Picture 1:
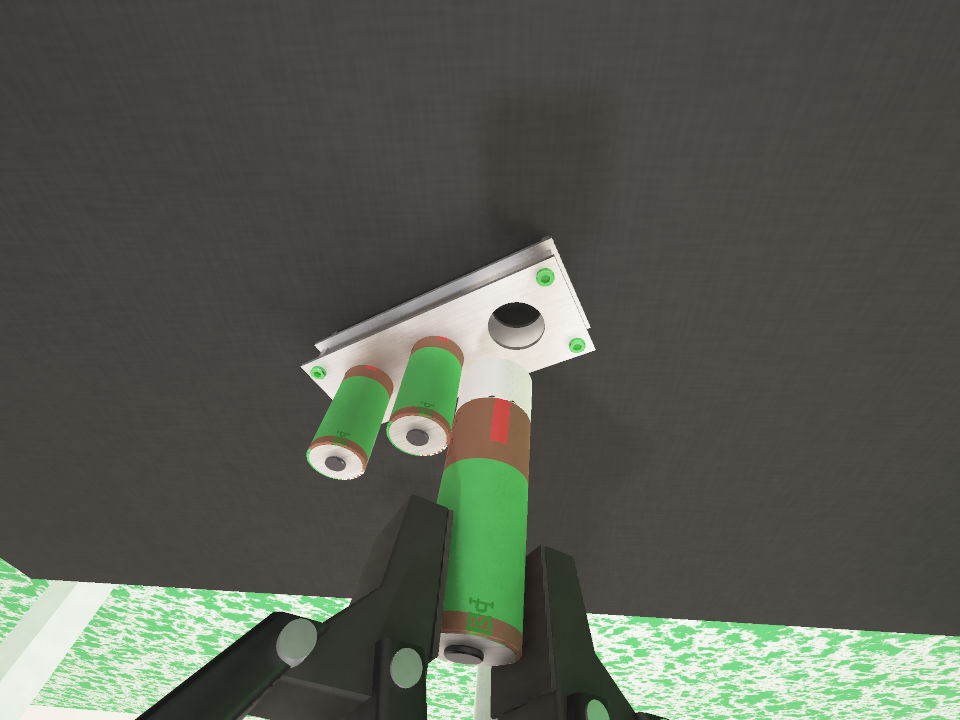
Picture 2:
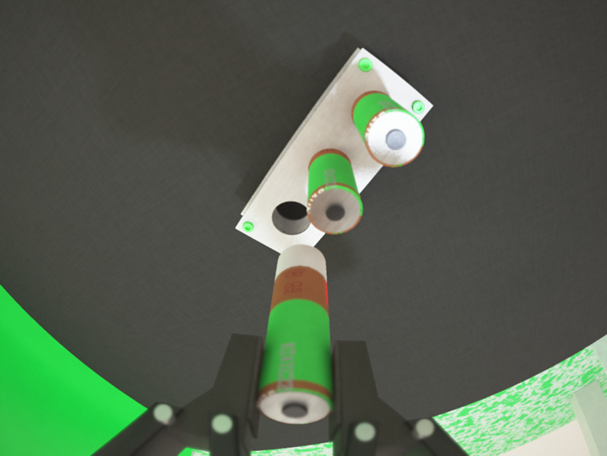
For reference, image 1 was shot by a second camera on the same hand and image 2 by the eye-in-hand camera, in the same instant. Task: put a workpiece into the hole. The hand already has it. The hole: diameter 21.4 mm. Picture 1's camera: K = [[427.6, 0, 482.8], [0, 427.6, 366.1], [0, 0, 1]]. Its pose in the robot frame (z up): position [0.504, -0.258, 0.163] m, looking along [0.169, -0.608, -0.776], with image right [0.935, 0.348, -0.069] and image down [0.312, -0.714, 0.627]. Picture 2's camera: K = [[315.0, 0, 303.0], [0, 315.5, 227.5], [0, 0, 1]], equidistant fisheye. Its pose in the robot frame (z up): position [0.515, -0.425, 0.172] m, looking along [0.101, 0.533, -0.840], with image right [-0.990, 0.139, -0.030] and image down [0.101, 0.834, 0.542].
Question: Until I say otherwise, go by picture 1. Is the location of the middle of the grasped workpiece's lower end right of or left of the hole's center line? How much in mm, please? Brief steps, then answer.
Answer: Tip at (497, 382), hole at (516, 327)
Gap along the axis ≈ 36.8 mm
Pushed straight in, it lands at (501, 317)
Its miss has a component of 14.9 px left
Scale that way ≈ 2.69 px/mm
Offset = 14.9 / 2.69 = 5.5 mm
Final answer: 5.5 mm left
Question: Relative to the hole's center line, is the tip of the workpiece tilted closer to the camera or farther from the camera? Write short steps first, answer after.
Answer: If it were straight, the workpiece would be seen about 41° from end-on
It's seen about 45° from end-on
Its back end leans 45 - 41 = 4° farther from the camera, so its tip points closer to the camera
Final answer: closer
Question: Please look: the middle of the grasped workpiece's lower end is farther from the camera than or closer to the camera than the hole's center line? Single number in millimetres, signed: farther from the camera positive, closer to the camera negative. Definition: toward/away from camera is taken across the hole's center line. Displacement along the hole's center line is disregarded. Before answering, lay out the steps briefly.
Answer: Picture 1: tip at (497, 382), hole at (516, 327)
Picture 2: tip at (301, 264), hole at (291, 218)
Let g be the gap along the axis, d the offset away from picture 1's camera, and s the offset to the right in picture 1
s ≈ -5.5 mm
In picture 1 it looks 16.9 mm out along the axis: 0.55 g + 0.83 d + 0.03 s = 16.9
In picture 2 it looks 19.1 mm out along the axis: 0.52 g - 0.69 d + 0.5 s = 19.1
Solving: g = 36.9 mm, d = -3.9 mm
Final answer: -3.9
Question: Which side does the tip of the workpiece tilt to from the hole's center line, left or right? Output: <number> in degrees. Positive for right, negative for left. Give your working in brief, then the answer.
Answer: Tip at (497, 382)
50 mm back along its center line: (477, 544)
If it were straight, that would be at (487, 537)
The difference has a component of 9.8 px left
At about 4.66 px/mm, that's 9.8 / 4.66 = 2.1 mm
Its back end leans asin(2.1 / 50) = 2° that way, so its tip points right
Final answer: 2
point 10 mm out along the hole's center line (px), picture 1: (515, 342)
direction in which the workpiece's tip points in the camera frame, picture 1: [0.11, -0.67, 0.73]
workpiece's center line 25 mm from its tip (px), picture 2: (299, 302)
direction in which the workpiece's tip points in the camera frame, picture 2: [0.02, -0.48, 0.88]
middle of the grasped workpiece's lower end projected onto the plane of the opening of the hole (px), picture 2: (304, 220)
